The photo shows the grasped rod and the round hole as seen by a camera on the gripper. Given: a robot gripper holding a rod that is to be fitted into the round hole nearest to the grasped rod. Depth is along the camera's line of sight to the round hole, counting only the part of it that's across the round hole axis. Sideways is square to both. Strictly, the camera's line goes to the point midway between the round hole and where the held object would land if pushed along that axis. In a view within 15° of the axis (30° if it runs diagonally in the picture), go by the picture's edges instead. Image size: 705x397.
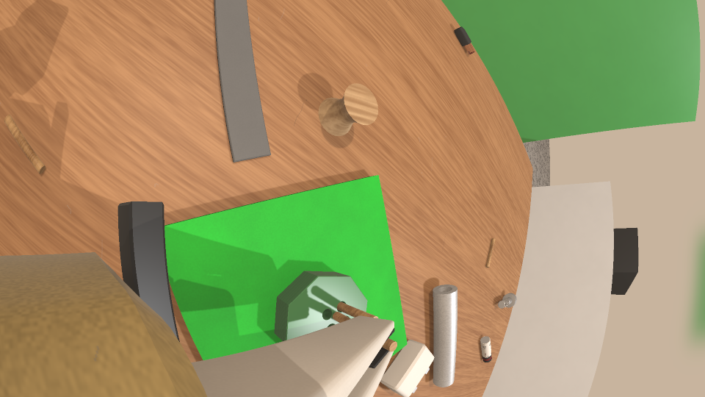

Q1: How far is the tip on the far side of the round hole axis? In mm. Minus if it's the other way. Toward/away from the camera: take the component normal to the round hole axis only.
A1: 2.7
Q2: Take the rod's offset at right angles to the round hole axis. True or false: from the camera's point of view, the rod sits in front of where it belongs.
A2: False
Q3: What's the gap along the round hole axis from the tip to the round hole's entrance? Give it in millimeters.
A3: 3.8 mm
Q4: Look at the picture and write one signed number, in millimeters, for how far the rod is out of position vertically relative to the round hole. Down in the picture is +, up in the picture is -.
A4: -1.5 mm
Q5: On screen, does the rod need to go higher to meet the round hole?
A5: No
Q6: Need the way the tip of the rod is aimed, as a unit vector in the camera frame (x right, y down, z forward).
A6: [-0.62, -0.01, 0.78]
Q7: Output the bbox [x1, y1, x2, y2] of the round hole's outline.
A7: [322, 309, 332, 319]
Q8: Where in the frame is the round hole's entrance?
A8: [327, 314]
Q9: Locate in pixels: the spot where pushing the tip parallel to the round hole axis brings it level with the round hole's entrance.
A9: [332, 313]
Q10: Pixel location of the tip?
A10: [336, 315]
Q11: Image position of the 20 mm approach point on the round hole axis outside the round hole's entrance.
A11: [351, 326]
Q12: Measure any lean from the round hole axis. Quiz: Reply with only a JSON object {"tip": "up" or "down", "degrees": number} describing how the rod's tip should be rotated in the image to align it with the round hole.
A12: {"tip": "down", "degrees": 3}
